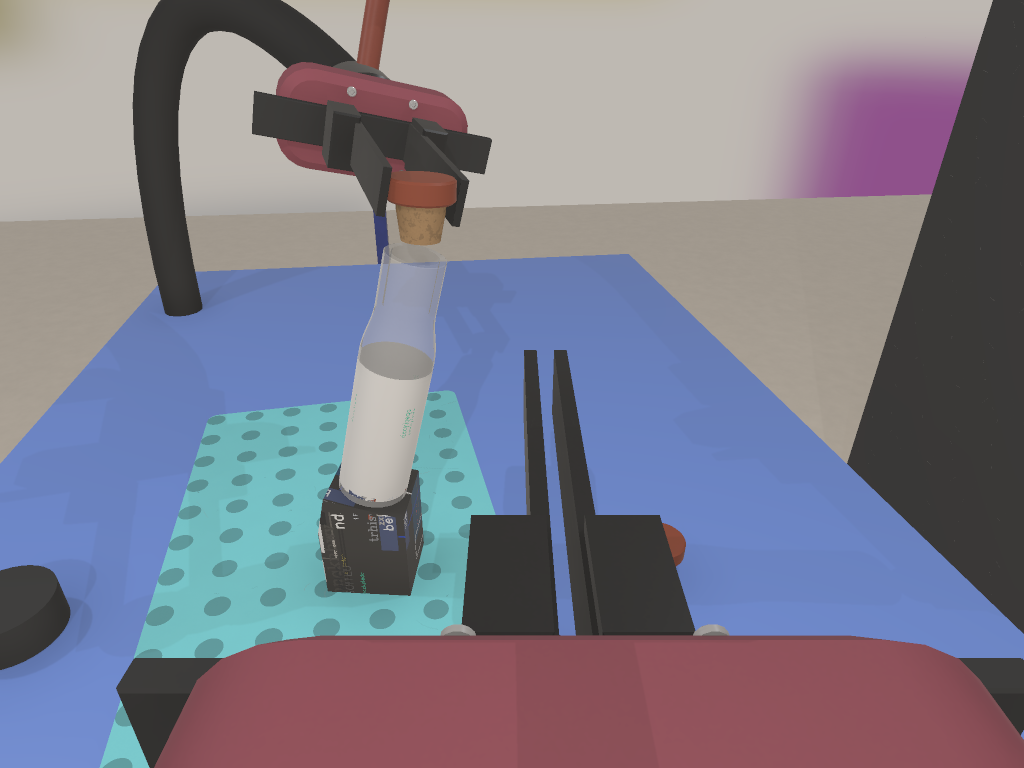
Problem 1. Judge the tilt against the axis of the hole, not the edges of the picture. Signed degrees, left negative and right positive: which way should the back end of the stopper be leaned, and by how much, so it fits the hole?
+10°
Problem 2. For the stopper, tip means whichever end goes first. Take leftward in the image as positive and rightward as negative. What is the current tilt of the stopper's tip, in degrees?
-10°
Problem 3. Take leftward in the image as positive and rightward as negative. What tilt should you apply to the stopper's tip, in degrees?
10°
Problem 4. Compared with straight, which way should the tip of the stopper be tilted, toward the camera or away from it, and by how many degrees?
Away from the camera, 3°
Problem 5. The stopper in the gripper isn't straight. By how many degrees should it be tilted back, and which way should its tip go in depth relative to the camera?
3°, tip away from the camera
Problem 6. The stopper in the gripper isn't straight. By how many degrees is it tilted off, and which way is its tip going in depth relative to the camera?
3°, tip toward the camera
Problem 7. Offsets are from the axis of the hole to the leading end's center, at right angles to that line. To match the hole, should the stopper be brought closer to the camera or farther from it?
Farther
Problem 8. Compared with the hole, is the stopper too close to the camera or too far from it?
Too close
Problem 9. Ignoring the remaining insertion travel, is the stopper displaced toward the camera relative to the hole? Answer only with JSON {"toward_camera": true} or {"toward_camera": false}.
{"toward_camera": true}
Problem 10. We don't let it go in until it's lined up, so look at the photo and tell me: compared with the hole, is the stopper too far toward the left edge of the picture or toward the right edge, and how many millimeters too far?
Toward the right edge, 0.9 mm
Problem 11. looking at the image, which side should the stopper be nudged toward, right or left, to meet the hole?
left
